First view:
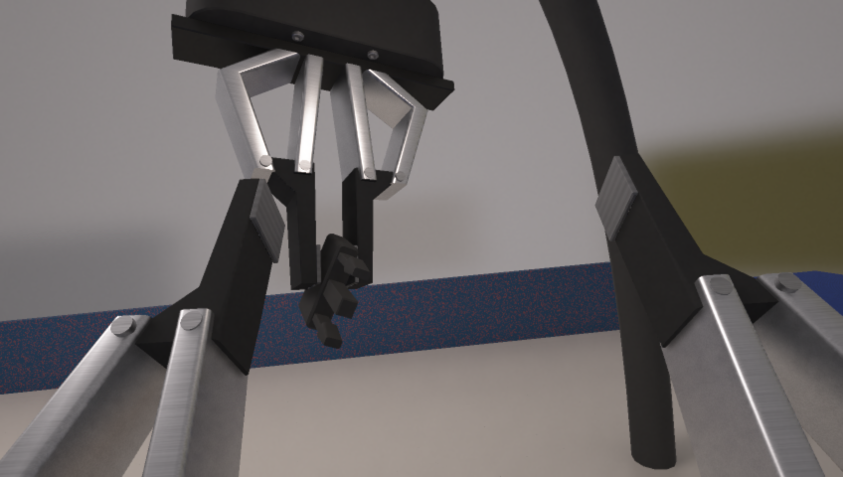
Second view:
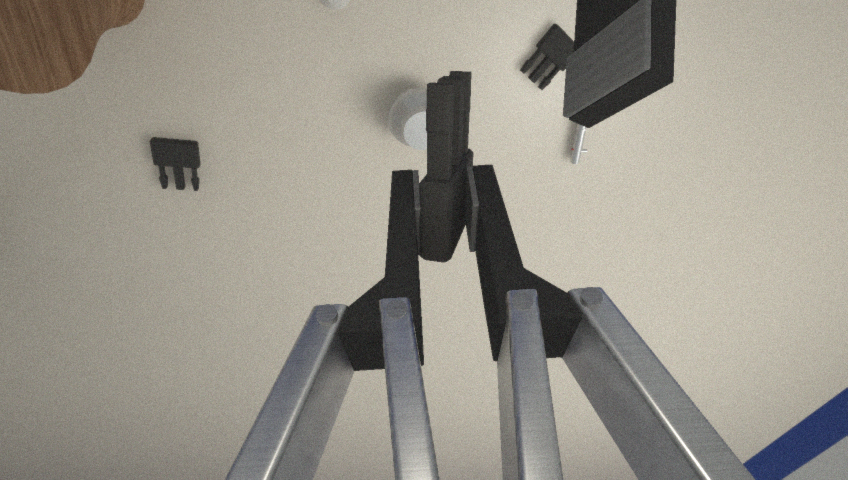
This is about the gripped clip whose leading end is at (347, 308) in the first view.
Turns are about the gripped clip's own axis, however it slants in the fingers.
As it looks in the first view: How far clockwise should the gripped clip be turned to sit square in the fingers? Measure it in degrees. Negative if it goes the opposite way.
-16.8

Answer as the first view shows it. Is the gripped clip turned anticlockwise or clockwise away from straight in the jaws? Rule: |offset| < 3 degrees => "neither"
Clockwise

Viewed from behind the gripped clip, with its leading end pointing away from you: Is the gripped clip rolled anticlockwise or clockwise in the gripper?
Anticlockwise

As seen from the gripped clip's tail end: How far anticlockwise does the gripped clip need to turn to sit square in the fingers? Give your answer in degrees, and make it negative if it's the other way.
-16.8
